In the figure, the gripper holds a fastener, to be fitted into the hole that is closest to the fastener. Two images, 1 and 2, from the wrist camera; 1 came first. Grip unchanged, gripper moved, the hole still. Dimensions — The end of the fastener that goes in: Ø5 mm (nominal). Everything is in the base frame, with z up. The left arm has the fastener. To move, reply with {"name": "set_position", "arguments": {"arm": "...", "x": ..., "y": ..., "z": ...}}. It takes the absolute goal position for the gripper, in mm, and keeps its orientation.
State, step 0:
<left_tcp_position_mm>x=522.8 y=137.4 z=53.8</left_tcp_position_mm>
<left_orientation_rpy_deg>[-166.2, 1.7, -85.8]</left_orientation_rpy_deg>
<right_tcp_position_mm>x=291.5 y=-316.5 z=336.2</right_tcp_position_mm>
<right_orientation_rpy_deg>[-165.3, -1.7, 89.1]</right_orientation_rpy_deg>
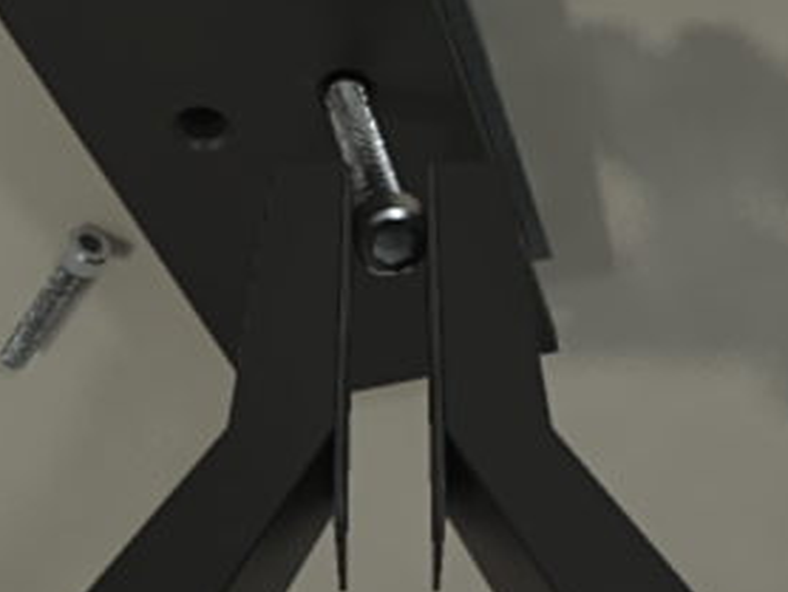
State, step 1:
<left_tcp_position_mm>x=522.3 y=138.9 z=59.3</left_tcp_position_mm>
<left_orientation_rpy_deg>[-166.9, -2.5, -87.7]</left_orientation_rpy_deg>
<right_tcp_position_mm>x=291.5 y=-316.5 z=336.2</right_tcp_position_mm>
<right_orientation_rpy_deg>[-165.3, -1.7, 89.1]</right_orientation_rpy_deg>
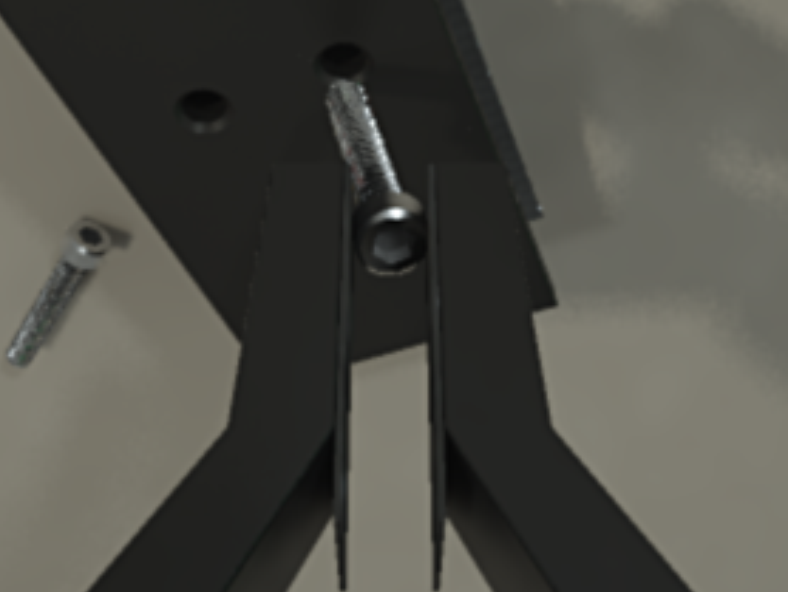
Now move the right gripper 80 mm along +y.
{"name": "set_position", "arguments": {"arm": "right", "x": 291.5, "y": -236.5, "z": 336.2}}

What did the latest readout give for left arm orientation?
[-166.9, -2.5, -87.7]
